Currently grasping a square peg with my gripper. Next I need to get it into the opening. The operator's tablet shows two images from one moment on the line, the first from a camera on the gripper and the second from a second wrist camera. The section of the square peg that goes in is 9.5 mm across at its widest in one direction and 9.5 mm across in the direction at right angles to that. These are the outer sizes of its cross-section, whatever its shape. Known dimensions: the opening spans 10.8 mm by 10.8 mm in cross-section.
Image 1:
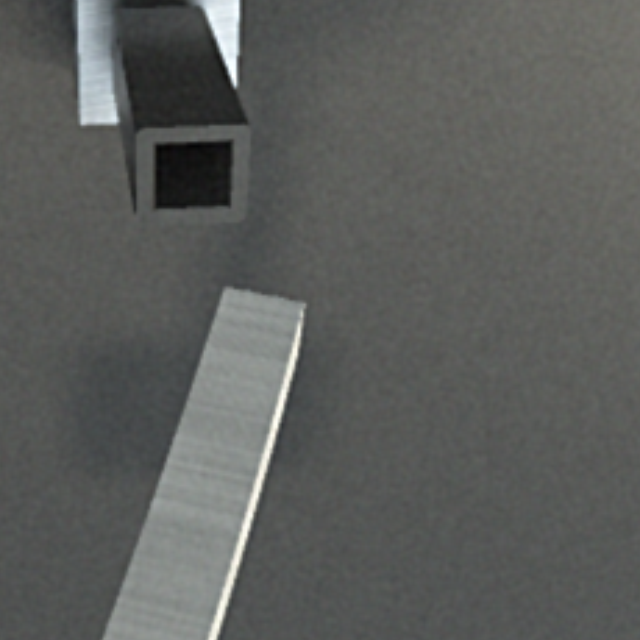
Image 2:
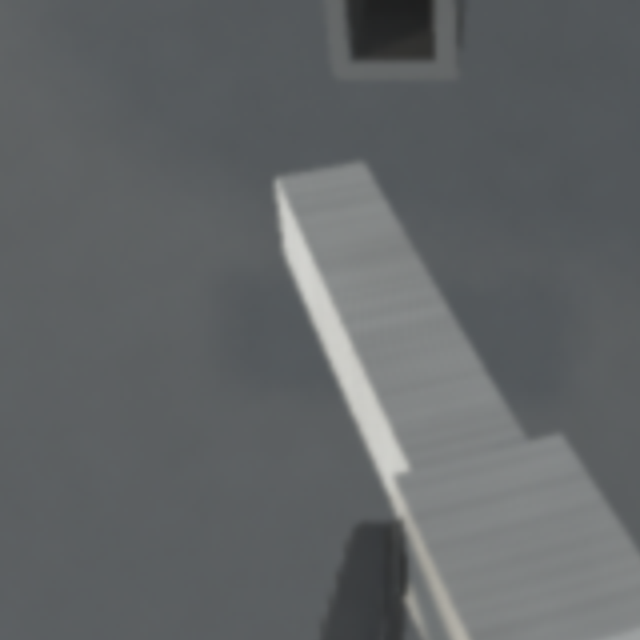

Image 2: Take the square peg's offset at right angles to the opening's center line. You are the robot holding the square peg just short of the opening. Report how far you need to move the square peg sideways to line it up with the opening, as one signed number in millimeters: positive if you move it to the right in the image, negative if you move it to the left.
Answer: +4 mm
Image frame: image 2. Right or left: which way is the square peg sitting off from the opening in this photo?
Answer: left
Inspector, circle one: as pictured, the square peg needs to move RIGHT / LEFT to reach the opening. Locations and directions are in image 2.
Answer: Right
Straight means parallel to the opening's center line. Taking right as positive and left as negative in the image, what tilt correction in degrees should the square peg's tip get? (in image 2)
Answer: 18°
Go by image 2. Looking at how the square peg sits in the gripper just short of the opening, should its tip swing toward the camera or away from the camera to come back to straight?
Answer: Its tip should swing 17° toward the camera.
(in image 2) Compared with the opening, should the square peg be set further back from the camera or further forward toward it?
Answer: Further forward
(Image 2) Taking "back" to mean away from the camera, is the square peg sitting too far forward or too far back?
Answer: too far back
